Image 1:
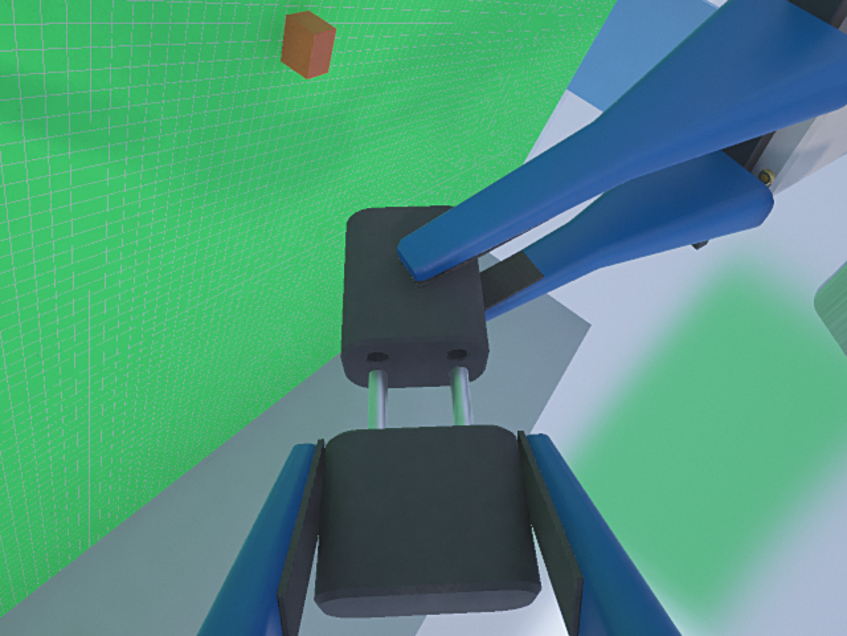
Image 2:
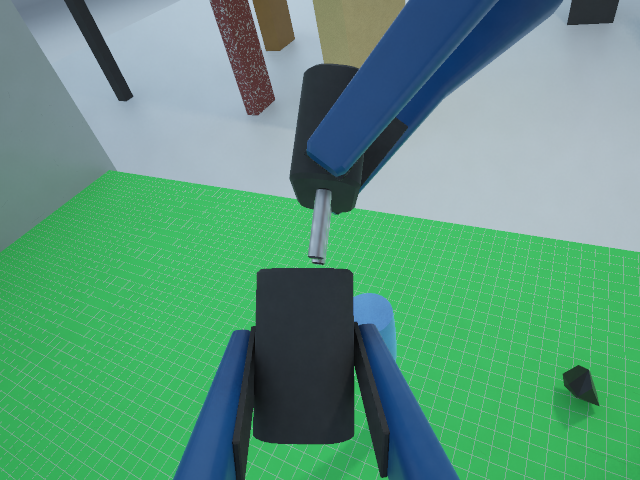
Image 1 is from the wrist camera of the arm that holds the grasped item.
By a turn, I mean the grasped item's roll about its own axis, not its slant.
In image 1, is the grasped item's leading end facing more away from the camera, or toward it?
away
